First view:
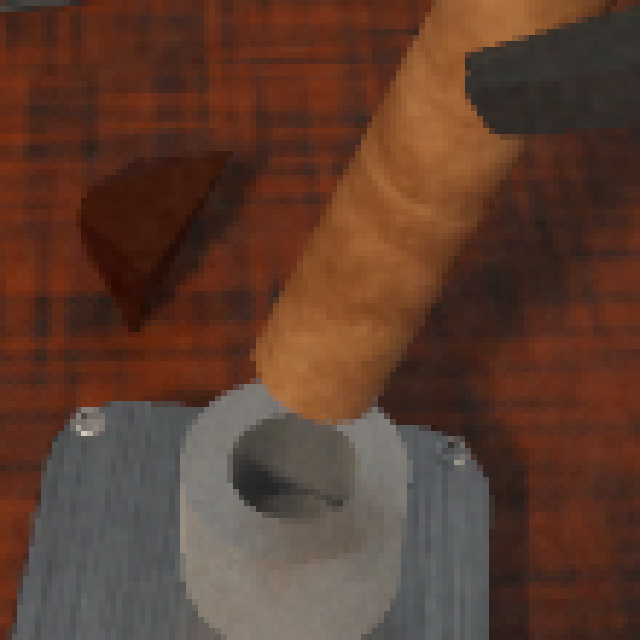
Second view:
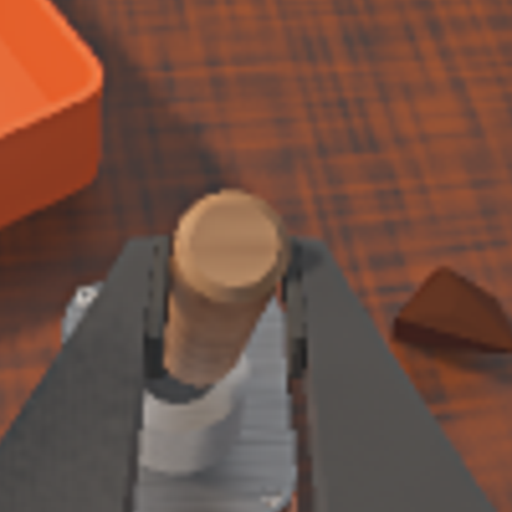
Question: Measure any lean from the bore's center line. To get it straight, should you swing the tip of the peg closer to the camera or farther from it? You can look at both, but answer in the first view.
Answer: farther
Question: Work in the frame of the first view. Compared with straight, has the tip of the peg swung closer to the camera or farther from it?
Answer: closer
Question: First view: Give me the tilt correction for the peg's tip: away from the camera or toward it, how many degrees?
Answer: Away from the camera, 2°
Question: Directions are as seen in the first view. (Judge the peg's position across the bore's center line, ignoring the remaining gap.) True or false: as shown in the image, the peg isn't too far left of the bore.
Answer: True
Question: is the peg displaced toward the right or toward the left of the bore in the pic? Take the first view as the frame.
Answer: toward the right
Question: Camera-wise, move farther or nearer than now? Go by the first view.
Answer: Nearer
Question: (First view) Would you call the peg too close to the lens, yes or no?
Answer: No
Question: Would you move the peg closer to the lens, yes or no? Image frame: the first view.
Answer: Yes
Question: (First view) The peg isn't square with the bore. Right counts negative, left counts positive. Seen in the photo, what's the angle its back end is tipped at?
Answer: -19°
